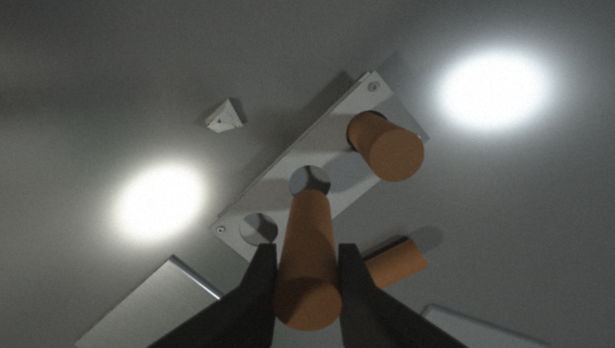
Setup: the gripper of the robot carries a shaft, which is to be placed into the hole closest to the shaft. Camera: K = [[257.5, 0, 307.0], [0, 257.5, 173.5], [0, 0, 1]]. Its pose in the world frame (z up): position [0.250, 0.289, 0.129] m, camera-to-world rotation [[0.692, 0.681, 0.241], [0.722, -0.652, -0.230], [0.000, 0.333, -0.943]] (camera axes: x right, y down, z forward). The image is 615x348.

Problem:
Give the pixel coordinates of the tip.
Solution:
(310,207)

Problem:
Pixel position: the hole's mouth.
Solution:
(309,185)

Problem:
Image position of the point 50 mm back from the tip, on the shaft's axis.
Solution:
(307,277)

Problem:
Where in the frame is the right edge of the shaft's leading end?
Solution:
(330,206)

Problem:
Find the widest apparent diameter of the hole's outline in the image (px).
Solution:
42 px

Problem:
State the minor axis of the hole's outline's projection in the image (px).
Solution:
38 px

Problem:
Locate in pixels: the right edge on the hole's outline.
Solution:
(330,184)

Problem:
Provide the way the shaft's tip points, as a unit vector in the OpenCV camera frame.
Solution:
[0.03, -0.33, 0.94]

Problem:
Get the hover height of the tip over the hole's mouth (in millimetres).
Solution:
18.3 mm

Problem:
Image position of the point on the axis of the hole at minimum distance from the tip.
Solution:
(310,198)

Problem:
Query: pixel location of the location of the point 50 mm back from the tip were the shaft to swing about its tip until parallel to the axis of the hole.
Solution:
(312,278)

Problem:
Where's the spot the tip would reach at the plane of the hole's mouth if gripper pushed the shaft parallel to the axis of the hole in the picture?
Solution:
(310,192)

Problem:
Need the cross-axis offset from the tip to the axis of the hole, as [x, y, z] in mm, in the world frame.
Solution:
[-3.4, 3.0, 0.0]

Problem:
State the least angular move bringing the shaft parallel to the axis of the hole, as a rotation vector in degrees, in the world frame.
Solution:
[-1, 1, 0]

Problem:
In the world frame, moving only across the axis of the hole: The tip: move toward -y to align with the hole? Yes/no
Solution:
no

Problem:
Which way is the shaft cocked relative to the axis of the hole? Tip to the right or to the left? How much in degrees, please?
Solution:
right, 2 degrees

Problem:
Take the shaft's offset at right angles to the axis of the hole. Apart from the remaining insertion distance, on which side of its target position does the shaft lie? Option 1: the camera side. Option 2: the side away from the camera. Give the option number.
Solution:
2

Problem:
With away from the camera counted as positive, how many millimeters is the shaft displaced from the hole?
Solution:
4.5 mm

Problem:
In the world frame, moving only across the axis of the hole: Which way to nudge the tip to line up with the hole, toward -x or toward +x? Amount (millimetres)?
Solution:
-x, 3.4 mm

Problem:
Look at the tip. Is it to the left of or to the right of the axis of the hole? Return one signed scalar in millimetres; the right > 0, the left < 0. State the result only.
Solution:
0.1
